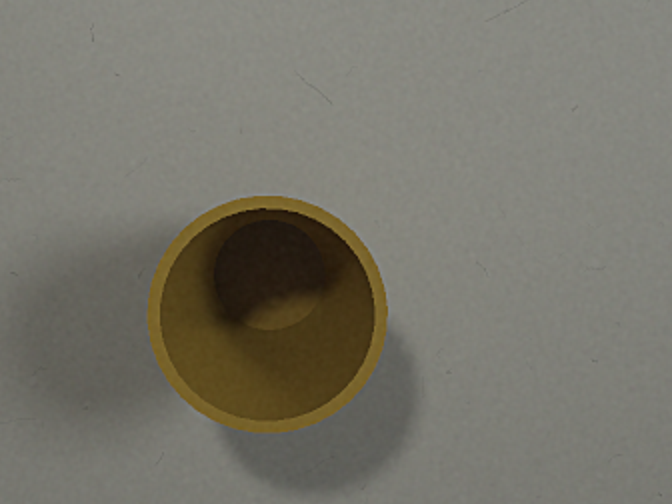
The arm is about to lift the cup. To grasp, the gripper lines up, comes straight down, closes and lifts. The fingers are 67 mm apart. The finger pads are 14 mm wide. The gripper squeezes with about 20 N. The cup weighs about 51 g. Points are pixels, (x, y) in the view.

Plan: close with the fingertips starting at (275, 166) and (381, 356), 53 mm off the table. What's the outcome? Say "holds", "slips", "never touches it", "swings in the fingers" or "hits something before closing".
holds
